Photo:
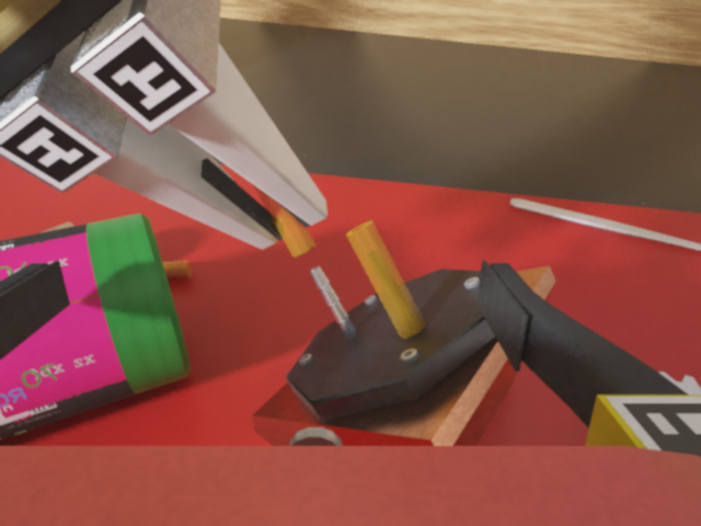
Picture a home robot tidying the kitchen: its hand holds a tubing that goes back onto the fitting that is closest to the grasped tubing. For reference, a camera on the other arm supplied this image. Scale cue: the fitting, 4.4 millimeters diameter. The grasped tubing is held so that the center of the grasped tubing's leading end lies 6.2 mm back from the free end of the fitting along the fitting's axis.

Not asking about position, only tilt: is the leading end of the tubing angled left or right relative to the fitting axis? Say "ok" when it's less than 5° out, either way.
ok
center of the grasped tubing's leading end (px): (304, 251)
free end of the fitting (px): (314, 268)
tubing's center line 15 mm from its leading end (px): (281, 208)
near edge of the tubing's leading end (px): (305, 252)
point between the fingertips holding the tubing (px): (294, 226)
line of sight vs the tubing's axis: 82°
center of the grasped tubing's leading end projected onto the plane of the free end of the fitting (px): (314, 268)
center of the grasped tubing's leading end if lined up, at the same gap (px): (304, 251)
